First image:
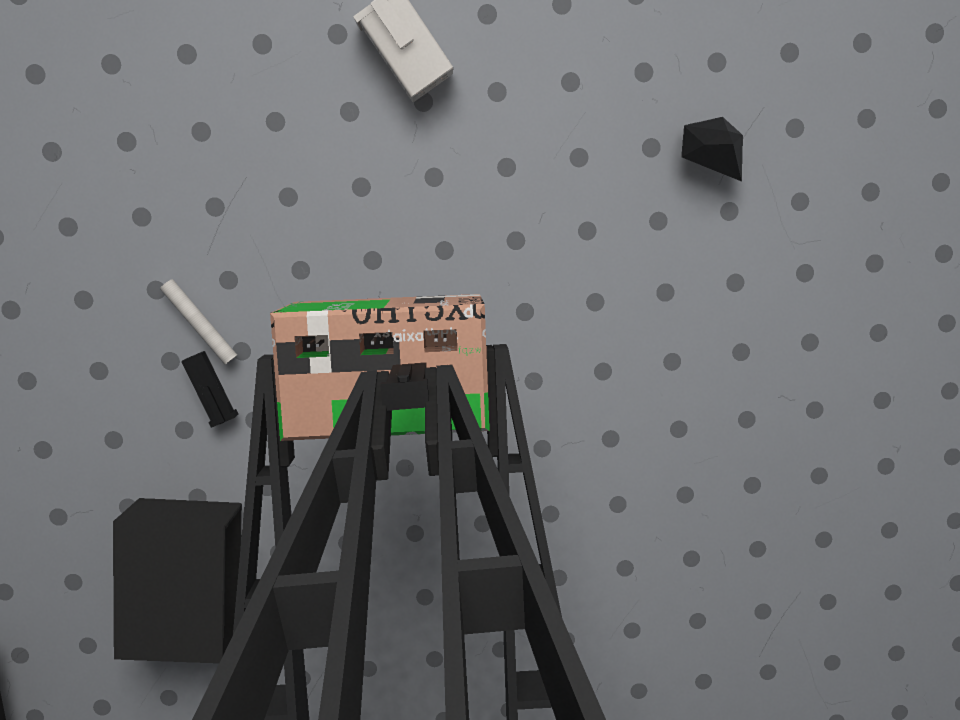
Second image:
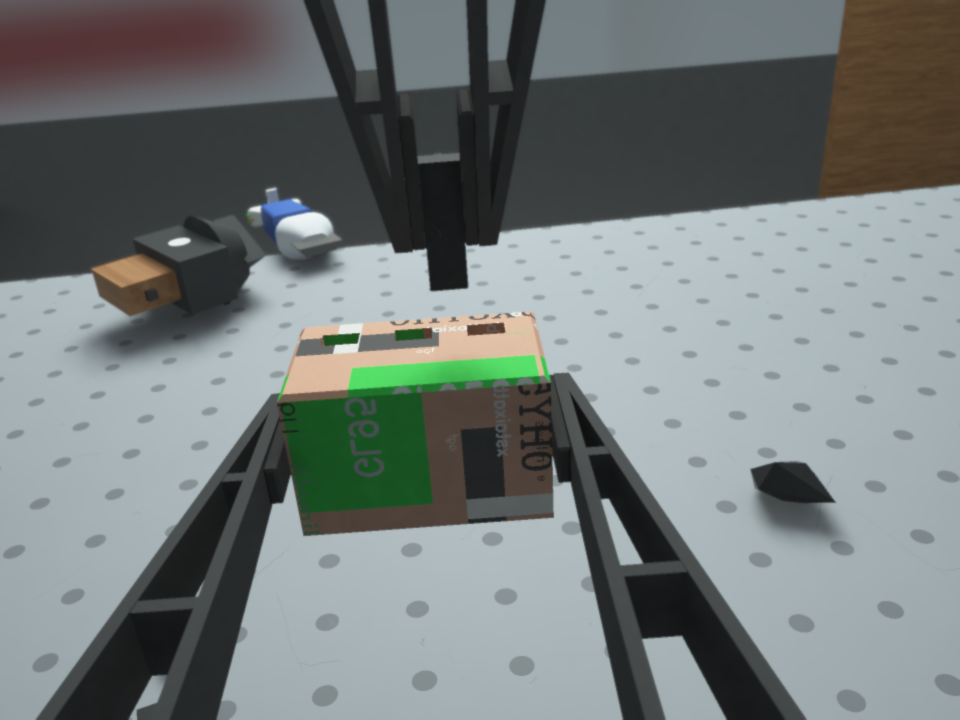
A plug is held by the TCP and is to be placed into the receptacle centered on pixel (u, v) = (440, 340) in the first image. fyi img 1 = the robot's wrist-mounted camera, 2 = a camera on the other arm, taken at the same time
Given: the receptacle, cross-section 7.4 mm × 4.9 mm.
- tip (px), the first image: (410, 373)
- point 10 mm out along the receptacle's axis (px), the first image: (440, 346)
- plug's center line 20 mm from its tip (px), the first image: (405, 392)
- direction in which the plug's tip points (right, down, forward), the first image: [-0.04, -0.15, 0.99]
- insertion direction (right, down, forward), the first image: [-0.04, -0.15, 0.99]
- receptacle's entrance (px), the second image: (485, 329)
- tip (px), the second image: (448, 286)
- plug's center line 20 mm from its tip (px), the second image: (440, 178)
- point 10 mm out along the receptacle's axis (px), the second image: (483, 281)
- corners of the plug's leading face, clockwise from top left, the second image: (429, 283), (467, 279), (468, 289), (430, 292)
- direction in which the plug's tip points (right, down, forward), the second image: [0.06, 0.88, 0.46]
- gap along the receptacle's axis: 11.7 mm
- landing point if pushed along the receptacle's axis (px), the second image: (453, 343)
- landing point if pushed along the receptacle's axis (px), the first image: (412, 365)

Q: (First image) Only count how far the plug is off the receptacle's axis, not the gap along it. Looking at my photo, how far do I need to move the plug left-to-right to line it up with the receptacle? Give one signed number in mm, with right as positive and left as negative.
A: +6.2 mm

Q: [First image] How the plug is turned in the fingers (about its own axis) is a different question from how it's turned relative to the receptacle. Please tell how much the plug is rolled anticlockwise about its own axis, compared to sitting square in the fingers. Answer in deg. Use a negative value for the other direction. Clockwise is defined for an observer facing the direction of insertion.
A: 0

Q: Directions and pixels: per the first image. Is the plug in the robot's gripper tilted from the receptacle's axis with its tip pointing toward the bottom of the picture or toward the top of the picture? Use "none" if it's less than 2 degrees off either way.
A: none

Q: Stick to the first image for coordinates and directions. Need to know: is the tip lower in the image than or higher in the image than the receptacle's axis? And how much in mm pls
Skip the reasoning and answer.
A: lower, 5.5 mm

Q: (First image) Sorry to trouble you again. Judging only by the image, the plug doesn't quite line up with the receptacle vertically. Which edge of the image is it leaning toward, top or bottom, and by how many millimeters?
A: Bottom, 5.5 mm

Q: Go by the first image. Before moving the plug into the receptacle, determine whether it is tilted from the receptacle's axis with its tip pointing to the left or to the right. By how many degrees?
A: 0 degrees

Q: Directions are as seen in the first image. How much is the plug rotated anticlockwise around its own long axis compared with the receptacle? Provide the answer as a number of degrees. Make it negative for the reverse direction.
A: +2

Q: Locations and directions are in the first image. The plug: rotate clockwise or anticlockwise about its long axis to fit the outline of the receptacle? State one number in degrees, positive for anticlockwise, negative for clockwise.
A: -2
